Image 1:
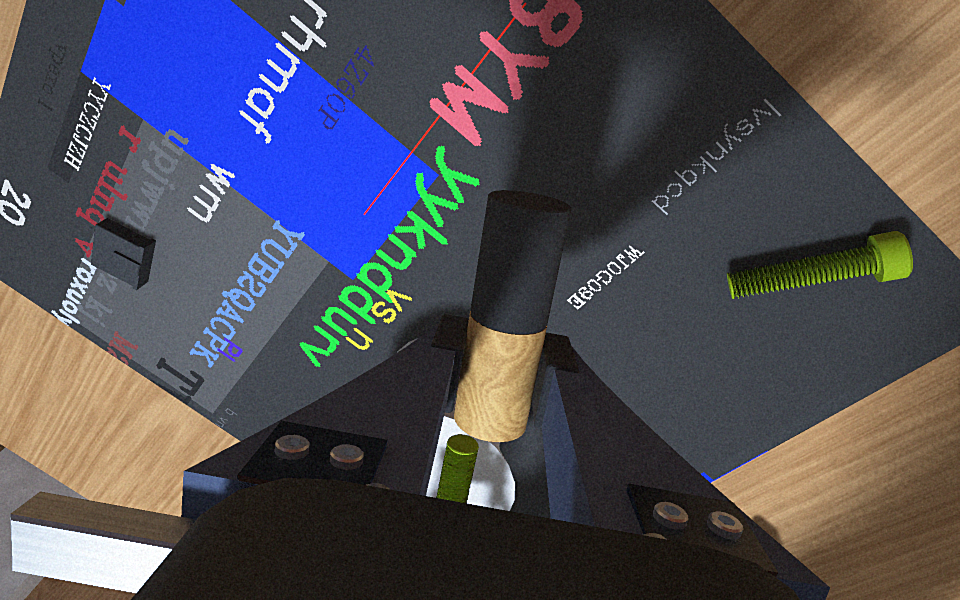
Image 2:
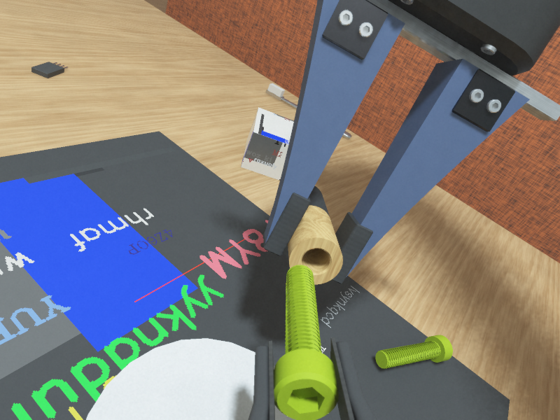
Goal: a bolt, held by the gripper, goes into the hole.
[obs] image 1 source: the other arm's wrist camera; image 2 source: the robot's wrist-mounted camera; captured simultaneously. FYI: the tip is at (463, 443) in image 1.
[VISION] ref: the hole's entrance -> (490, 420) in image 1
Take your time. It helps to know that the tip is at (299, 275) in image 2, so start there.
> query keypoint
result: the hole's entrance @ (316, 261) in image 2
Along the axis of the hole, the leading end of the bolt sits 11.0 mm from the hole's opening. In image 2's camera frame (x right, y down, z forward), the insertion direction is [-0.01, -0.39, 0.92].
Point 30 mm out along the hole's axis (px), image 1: (475, 503)
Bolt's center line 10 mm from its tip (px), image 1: (457, 470)
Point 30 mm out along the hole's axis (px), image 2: (325, 310)
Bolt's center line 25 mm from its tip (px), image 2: (301, 321)
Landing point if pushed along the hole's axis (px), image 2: (297, 260)
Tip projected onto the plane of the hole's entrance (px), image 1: (468, 411)
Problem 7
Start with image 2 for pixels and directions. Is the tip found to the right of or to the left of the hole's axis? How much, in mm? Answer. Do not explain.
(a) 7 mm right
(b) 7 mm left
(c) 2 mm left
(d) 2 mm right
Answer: b
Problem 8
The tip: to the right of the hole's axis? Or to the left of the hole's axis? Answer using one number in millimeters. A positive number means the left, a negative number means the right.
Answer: 7
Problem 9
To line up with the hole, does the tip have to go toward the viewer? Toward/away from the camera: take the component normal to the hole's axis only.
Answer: No
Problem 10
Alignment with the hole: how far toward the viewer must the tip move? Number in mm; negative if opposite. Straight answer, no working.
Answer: -2
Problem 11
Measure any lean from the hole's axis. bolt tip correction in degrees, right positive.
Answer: -2
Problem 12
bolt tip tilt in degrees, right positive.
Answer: 2
